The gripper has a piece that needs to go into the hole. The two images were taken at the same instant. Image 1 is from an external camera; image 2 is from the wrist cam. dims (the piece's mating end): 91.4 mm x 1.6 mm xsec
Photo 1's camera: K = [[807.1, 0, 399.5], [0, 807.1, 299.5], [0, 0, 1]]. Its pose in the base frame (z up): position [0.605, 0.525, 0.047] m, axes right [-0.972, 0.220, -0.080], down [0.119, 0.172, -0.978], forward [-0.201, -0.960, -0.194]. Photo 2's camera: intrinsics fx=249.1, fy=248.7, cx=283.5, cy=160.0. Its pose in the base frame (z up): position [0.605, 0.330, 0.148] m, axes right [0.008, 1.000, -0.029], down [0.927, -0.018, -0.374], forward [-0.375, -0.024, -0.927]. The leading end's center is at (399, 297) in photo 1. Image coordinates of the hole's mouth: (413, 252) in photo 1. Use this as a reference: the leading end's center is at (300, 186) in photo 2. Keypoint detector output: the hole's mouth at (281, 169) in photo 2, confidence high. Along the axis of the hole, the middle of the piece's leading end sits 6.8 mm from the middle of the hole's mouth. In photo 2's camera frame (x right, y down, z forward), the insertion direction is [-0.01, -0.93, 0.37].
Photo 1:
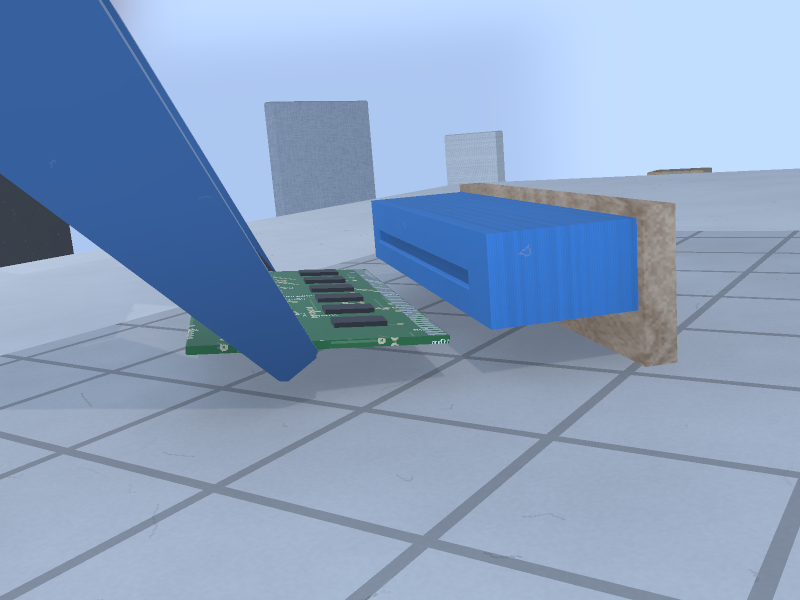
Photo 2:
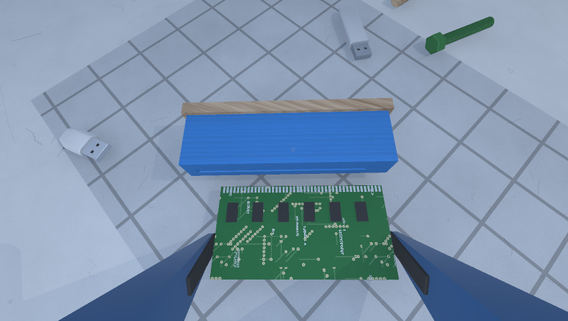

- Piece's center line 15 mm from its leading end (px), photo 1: (337, 299)
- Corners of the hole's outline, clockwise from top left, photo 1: (378, 231), (465, 272), (465, 285), (379, 240)
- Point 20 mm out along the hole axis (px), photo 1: (335, 261)
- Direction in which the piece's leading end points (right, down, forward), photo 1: [0.98, -0.03, 0.21]
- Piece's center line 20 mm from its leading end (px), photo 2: (301, 221)
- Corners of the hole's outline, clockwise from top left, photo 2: (200, 170), (364, 167), (362, 169), (201, 172)
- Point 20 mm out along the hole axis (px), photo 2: (281, 205)
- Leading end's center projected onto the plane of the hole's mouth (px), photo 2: (300, 174)
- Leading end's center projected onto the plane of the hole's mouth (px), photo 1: (426, 294)

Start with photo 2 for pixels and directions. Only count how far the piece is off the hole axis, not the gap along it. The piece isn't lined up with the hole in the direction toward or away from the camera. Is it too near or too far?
Too far

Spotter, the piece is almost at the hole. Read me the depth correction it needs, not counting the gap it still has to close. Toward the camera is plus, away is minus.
+9.2 mm

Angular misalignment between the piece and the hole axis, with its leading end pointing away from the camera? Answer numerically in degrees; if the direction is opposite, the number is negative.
+5

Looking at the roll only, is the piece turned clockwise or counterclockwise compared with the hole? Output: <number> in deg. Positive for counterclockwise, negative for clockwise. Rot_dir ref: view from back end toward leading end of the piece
0

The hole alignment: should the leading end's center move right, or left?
Left

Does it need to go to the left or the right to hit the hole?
left
